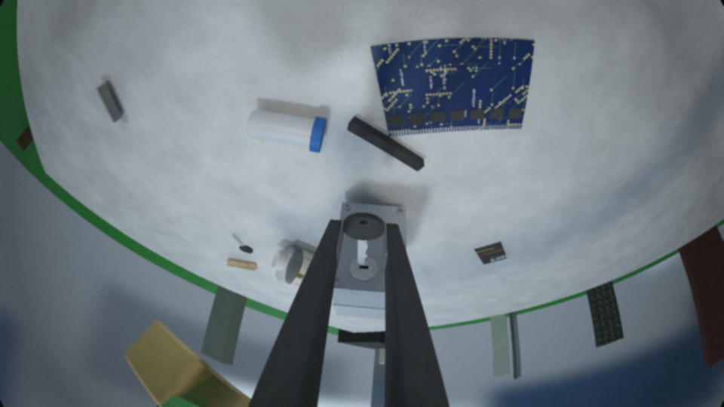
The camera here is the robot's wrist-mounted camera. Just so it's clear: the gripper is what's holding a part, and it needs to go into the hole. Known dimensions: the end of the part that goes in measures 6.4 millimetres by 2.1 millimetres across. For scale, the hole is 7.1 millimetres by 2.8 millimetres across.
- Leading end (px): (362, 263)
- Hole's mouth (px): (363, 267)
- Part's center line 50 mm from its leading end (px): (363, 221)
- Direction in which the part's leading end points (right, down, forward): [-0.01, 0.63, 0.77]
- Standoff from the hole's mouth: 19 mm
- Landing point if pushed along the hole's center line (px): (361, 273)
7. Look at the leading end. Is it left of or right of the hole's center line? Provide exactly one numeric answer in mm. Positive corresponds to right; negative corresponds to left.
-1
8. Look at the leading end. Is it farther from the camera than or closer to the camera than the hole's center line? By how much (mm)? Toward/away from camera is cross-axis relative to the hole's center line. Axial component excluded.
Closer, 5 mm
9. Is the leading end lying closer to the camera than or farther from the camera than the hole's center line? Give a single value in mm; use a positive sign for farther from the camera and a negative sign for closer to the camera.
-5
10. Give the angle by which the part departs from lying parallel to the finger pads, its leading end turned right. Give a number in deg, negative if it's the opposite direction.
1
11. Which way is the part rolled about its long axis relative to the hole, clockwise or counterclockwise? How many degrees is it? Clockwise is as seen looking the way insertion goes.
Hard to tell from this view: probably between 12° clockwise and 19° counterclockwise. I'd look again from closer, or from another side.
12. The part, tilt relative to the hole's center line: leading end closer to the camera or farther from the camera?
Closer
